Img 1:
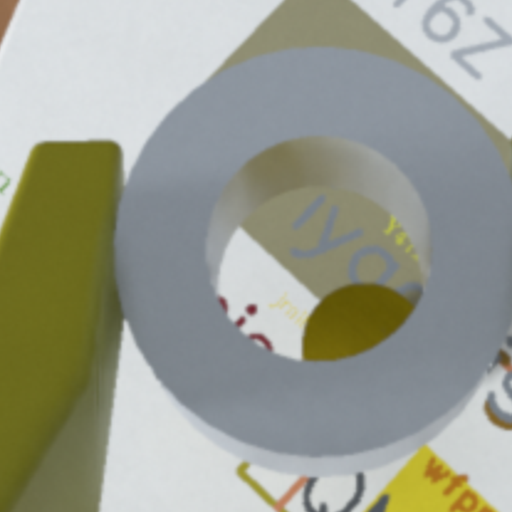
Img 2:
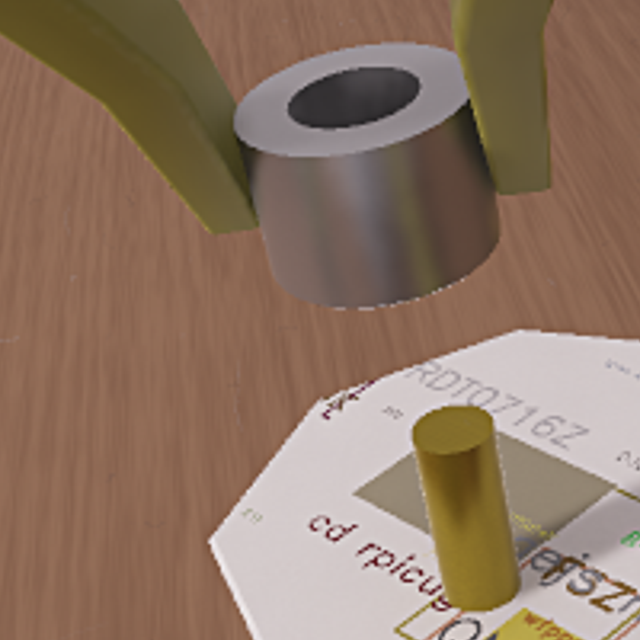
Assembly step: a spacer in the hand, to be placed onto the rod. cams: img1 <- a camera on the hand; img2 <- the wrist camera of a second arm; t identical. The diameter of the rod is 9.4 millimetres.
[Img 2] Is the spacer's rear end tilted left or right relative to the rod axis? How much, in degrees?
0°

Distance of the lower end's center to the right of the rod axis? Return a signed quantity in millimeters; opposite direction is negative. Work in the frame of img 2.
-3

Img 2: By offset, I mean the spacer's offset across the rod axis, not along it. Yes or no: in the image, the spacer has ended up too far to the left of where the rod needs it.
Yes

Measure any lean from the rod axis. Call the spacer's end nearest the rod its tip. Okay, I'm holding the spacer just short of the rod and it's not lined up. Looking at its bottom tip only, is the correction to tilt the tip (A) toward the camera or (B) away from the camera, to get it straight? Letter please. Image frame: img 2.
A

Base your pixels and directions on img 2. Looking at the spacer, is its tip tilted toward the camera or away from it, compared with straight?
away

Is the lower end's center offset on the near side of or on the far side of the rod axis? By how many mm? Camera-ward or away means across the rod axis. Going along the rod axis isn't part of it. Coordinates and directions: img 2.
1 mm to the far side

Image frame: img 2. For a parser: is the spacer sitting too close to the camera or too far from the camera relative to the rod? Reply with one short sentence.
It is too far from the camera.
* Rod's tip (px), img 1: (364, 345)
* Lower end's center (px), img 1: (320, 287)
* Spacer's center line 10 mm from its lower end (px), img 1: (319, 265)
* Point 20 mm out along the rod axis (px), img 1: (368, 299)
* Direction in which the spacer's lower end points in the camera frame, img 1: [0.01, 0.29, 0.96]
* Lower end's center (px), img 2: (385, 244)
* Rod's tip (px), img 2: (452, 428)
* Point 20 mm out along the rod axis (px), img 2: (422, 273)
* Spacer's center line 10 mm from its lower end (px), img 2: (367, 161)
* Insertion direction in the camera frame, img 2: [0.19, 0.78, 0.60]
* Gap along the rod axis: 24 mm
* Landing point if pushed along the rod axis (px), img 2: (424, 430)
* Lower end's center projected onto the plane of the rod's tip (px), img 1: (321, 344)
